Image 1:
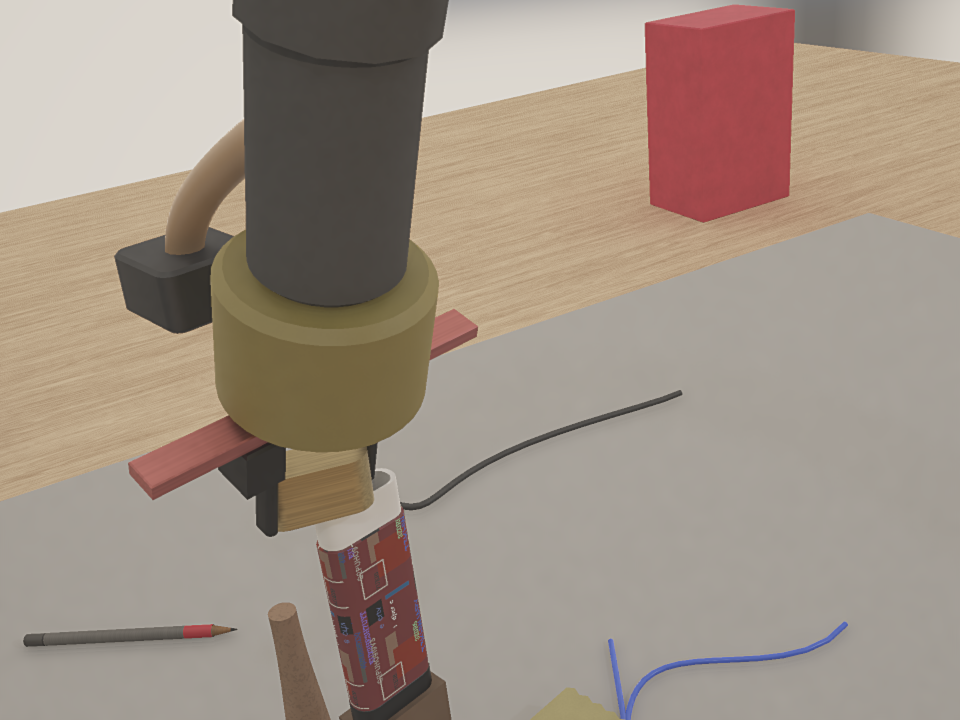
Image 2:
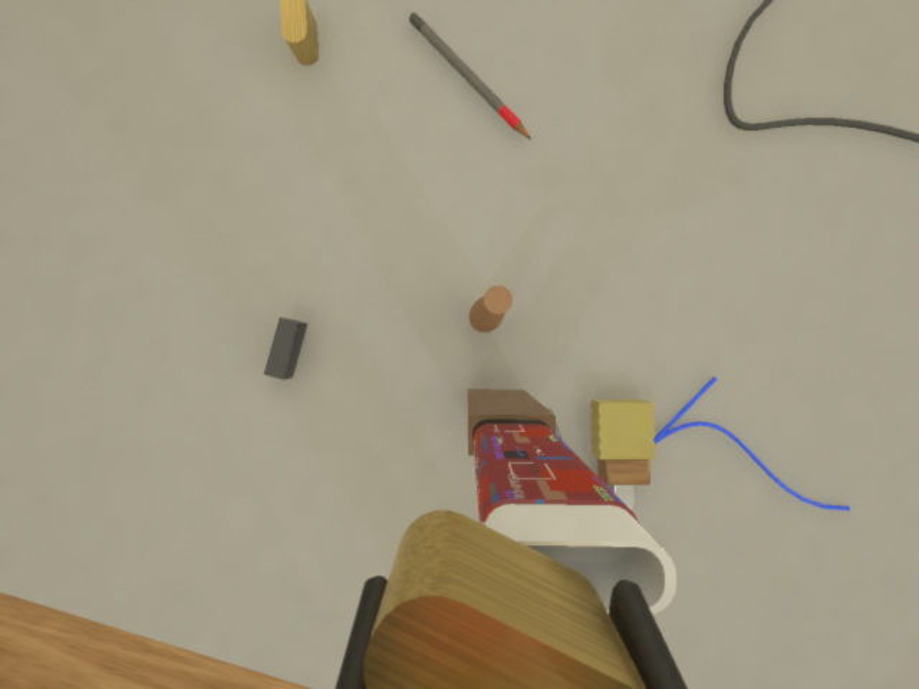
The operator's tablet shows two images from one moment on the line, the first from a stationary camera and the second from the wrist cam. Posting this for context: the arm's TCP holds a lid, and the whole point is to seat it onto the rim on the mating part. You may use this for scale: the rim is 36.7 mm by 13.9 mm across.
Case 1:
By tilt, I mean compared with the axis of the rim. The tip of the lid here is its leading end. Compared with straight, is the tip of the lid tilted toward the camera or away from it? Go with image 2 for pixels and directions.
The tip is tilted 2.2° toward the camera.
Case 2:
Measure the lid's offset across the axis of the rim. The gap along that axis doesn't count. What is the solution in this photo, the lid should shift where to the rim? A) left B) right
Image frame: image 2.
B
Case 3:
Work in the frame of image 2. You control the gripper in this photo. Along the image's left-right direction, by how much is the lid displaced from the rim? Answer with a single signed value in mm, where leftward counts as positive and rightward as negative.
+16.0 mm
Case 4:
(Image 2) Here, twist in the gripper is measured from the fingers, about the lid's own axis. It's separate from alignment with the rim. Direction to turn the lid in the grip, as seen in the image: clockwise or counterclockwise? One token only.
counterclockwise
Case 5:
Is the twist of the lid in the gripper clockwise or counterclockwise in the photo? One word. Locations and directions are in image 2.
clockwise
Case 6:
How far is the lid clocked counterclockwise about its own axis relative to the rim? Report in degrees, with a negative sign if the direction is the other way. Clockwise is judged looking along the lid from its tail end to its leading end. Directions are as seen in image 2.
-25.7
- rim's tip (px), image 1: (354, 491)
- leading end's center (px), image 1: (319, 508)
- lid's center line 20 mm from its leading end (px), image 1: (311, 463)
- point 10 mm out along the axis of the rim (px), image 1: (349, 469)
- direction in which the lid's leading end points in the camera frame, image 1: [0.07, 0.88, 0.46]
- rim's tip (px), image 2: (582, 577)
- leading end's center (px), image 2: (498, 584)
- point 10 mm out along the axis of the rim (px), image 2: (601, 617)
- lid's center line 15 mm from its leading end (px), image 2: (507, 656)
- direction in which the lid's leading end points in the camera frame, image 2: [0.02, 0.00, 1.00]
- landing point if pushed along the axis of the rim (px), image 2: (497, 579)
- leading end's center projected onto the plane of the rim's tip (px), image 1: (320, 512)
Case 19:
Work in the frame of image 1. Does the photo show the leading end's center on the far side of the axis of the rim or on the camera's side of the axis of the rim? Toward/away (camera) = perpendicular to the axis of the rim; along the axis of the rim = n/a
camera's side
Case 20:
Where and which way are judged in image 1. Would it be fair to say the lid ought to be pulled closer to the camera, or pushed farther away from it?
pushed
